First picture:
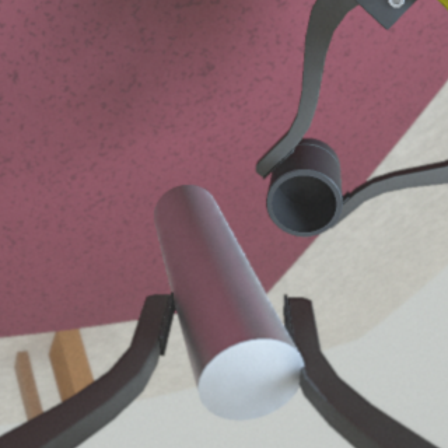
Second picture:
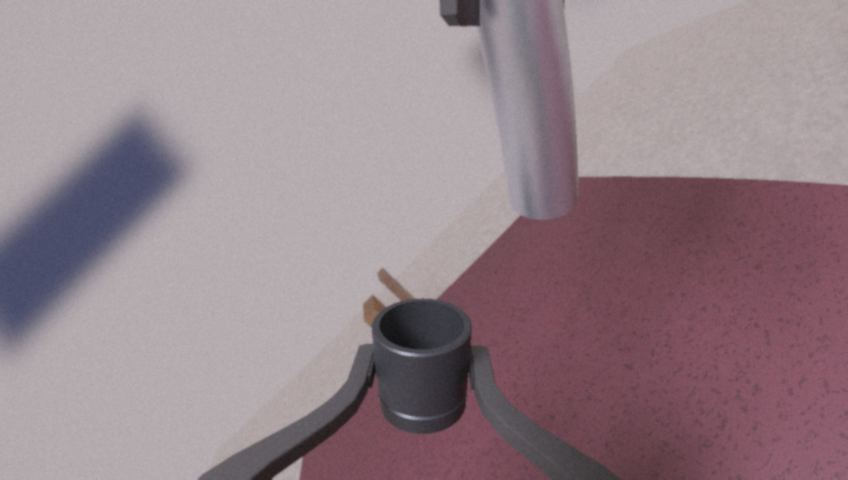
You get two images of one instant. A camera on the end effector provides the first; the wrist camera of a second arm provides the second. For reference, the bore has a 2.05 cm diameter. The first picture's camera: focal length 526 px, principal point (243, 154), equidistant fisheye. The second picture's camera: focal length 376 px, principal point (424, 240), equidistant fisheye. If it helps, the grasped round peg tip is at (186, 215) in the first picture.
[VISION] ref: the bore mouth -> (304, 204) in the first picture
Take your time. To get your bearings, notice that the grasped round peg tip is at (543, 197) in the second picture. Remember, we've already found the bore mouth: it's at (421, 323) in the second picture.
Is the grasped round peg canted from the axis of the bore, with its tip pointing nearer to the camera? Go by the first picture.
no

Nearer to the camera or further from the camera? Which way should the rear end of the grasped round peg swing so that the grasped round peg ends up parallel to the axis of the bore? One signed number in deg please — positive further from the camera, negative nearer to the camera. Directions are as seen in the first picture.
11

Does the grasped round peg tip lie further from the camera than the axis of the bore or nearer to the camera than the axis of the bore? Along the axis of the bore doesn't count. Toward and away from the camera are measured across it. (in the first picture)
nearer

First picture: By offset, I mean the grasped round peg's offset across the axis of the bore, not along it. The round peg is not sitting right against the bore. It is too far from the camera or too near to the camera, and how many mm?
Too near to the camera, by 3 mm.

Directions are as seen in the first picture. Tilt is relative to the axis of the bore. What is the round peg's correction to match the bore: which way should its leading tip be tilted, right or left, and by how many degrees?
Right, 21 degrees

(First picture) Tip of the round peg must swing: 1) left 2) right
2
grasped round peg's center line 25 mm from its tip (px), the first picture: (203, 259)
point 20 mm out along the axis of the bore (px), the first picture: (301, 238)
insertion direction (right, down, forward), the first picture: [0.14, -0.39, 0.91]
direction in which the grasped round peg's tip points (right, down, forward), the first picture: [-0.25, -0.29, 0.92]
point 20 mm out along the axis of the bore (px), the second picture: (420, 246)
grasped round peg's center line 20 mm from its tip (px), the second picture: (536, 122)
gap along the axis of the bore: 28 mm
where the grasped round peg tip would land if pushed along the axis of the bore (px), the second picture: (532, 296)
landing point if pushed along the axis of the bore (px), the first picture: (207, 171)

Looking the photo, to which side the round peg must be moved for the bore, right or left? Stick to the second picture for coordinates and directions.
Left

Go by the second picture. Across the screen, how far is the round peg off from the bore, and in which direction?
28 mm to the right
